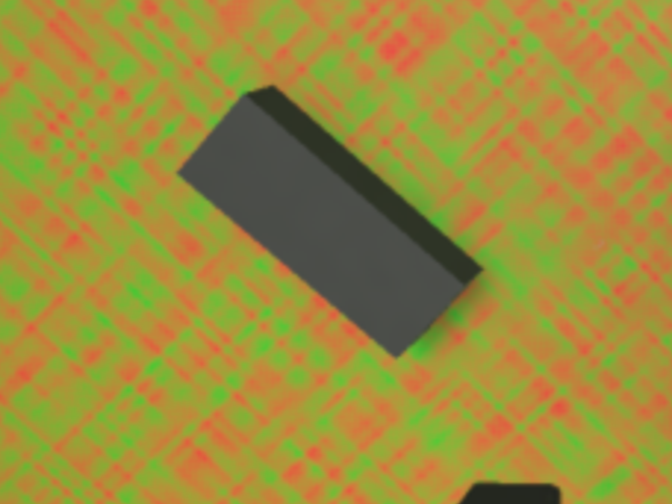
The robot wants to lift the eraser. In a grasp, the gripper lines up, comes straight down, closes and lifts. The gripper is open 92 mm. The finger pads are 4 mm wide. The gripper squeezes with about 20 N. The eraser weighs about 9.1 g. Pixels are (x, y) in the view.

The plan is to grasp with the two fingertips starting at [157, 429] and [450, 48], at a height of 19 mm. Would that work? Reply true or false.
false
